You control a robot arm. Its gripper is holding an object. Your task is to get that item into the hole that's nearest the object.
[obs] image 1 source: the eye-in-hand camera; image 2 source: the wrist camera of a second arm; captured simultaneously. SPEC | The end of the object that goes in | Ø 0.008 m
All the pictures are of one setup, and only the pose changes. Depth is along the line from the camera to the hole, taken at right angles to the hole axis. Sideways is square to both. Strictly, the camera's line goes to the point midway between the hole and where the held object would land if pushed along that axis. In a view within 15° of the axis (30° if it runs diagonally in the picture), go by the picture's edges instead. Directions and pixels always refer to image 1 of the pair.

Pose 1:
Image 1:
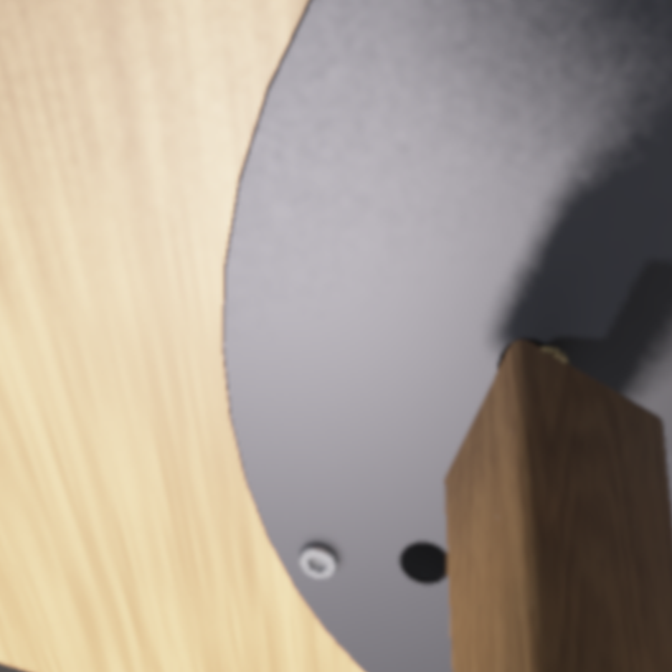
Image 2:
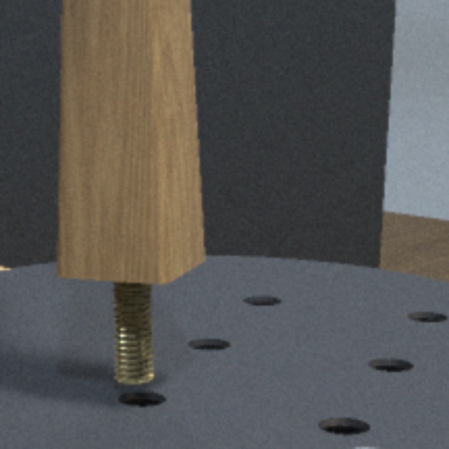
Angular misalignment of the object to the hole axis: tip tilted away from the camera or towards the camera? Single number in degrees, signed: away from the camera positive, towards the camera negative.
1
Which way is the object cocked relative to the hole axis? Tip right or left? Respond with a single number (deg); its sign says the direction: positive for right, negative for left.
-1
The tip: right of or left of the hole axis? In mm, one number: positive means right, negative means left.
2.7
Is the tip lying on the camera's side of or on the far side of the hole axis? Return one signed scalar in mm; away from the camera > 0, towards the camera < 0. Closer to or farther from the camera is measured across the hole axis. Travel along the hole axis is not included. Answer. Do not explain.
-1.2
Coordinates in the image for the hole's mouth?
x=528, y=370
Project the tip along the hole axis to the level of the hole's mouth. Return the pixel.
x=545, y=362

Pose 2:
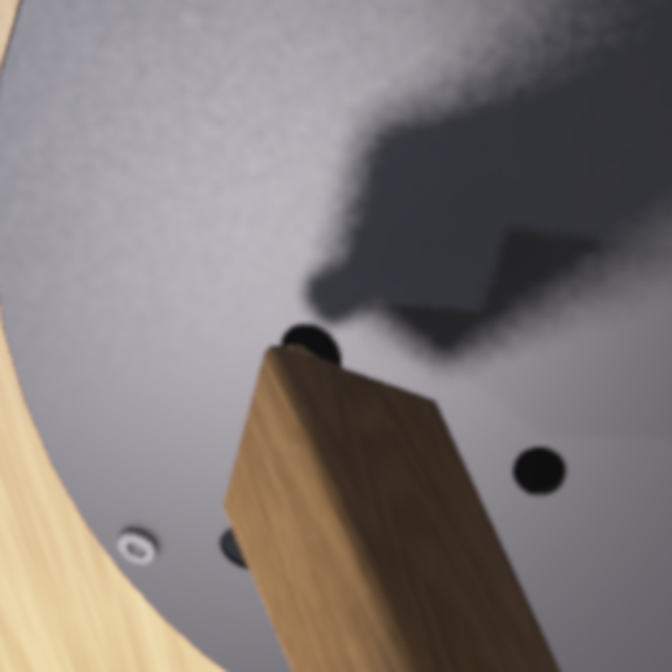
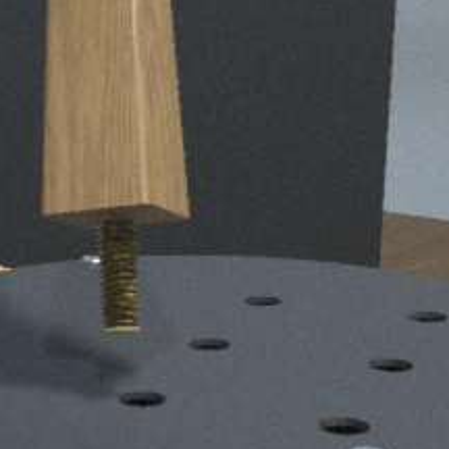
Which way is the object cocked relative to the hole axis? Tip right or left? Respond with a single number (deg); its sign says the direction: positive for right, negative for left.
-19
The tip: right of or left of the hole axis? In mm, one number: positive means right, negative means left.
-1.6
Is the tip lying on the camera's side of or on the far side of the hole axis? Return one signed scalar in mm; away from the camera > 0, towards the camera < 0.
-4.0
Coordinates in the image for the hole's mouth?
x=311, y=354
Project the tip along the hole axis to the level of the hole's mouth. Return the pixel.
x=307, y=325

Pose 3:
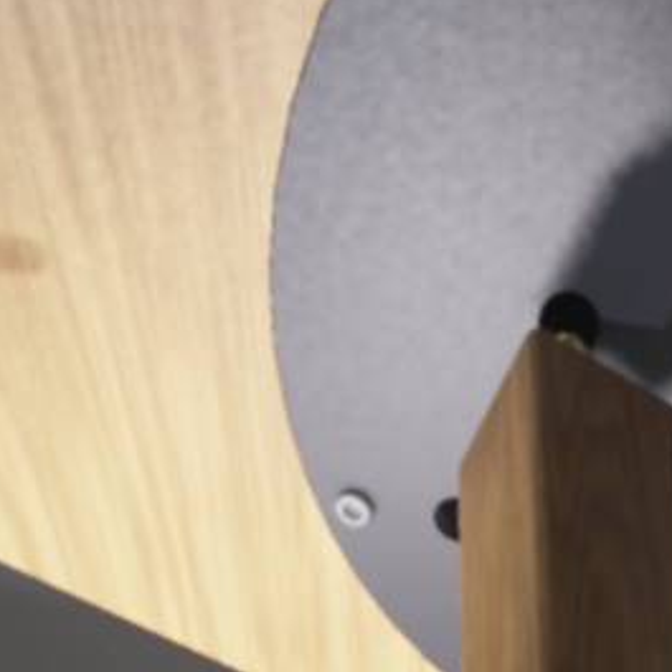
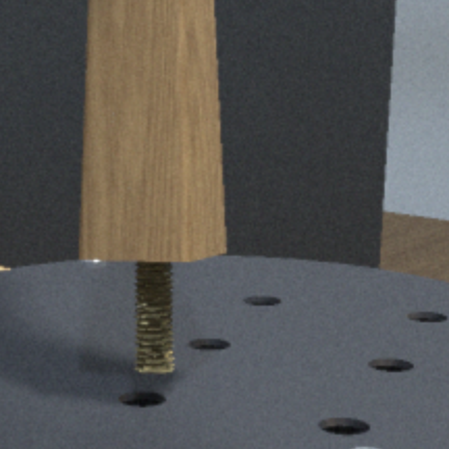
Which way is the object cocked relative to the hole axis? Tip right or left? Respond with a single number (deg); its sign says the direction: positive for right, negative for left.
-8
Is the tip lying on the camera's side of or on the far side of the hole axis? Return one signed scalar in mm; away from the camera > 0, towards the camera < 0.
2.3
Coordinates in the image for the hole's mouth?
x=569, y=324
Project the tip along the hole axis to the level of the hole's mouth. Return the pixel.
x=568, y=341

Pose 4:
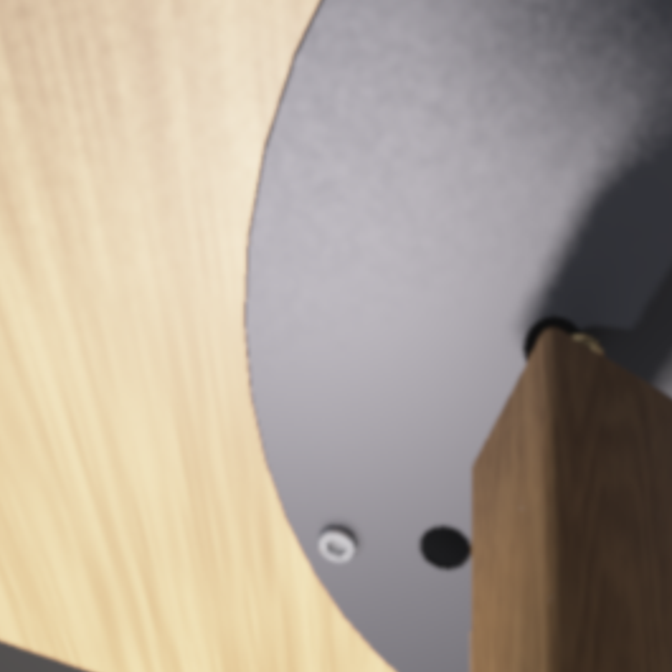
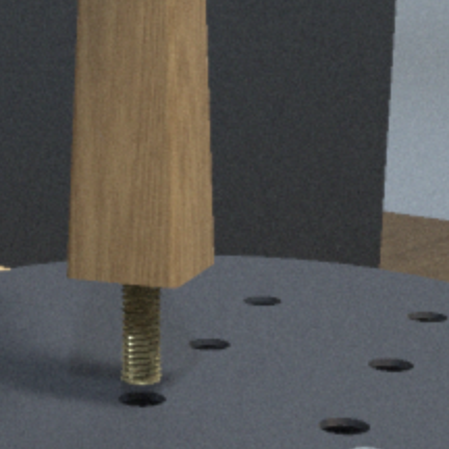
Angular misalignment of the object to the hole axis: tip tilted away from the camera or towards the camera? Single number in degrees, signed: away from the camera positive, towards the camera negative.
0
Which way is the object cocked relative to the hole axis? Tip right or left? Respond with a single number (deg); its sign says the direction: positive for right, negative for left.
0
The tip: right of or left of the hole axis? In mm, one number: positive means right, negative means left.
3.7
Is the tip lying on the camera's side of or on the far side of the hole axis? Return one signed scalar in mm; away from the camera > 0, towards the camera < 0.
0.3
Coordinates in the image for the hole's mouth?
x=554, y=349
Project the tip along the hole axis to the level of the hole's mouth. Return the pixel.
x=579, y=351

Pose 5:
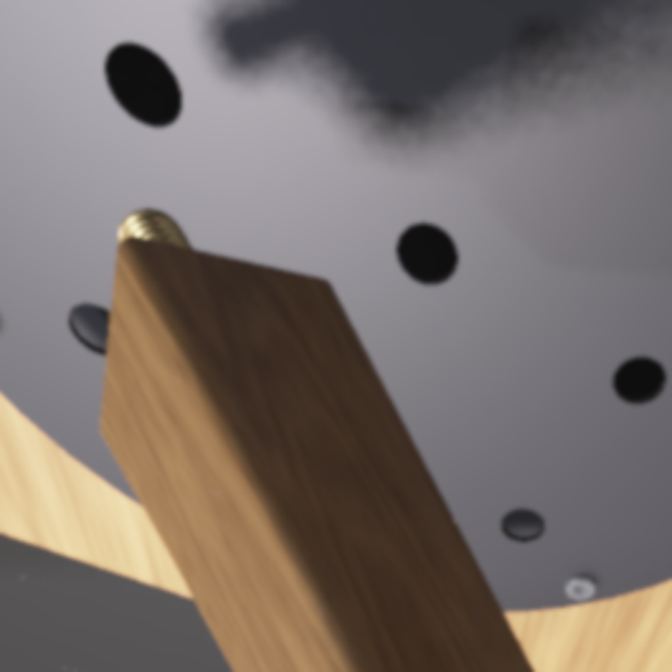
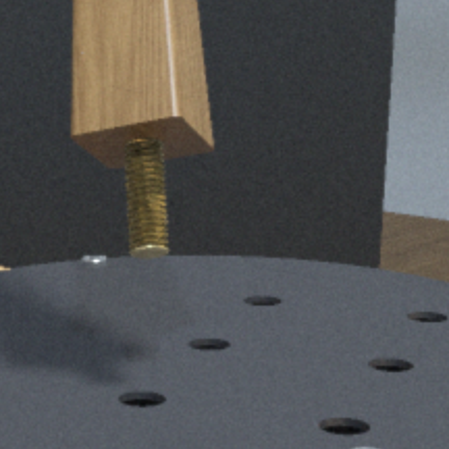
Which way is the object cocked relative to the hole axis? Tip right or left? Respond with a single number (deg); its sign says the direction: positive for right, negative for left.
-23
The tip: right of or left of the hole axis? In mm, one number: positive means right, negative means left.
5.5
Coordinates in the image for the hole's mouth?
x=144, y=86
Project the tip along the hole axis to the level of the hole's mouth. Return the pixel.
x=190, y=107
